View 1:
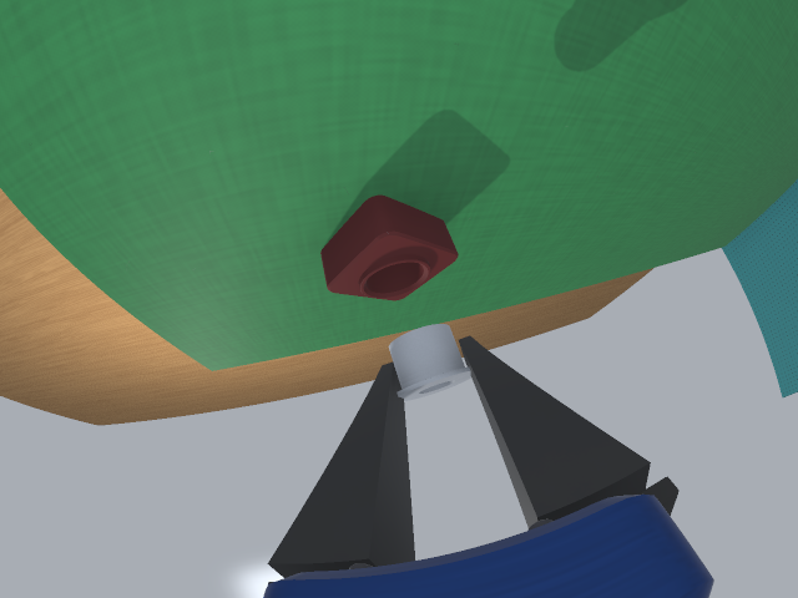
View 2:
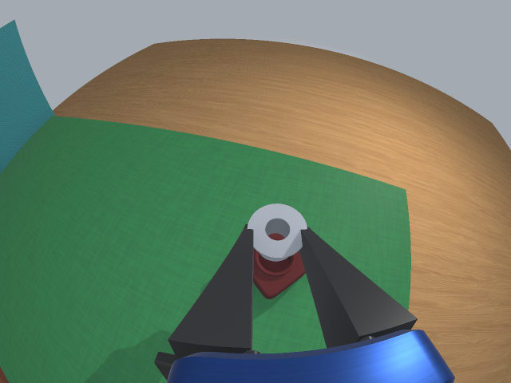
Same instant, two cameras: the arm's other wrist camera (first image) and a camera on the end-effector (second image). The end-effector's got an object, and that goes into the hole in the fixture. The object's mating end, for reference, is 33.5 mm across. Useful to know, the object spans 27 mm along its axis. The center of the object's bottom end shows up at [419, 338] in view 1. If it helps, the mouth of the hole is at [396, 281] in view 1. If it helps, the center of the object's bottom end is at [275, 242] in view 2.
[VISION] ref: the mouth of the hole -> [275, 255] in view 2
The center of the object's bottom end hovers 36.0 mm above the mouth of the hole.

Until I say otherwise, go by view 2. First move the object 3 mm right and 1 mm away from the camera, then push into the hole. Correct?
Yes. It's already straight, so go ahead.
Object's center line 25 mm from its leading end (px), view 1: [435, 383]
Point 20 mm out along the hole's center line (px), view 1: [406, 313]
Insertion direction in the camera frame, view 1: [-0.27, -0.87, 0.40]
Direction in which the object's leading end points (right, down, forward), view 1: [-0.29, -0.86, 0.41]
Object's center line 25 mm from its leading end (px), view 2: [277, 230]
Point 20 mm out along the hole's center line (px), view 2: [277, 248]
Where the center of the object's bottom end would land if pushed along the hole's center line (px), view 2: [272, 256]
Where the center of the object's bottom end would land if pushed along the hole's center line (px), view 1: [400, 279]
